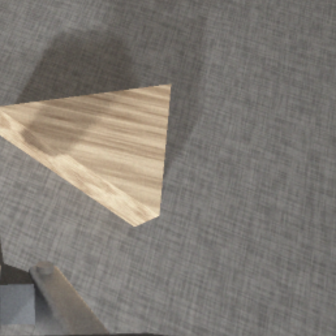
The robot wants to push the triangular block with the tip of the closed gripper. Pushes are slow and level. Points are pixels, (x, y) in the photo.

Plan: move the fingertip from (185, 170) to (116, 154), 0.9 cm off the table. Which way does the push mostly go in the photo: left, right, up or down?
left

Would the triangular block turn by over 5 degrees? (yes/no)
no
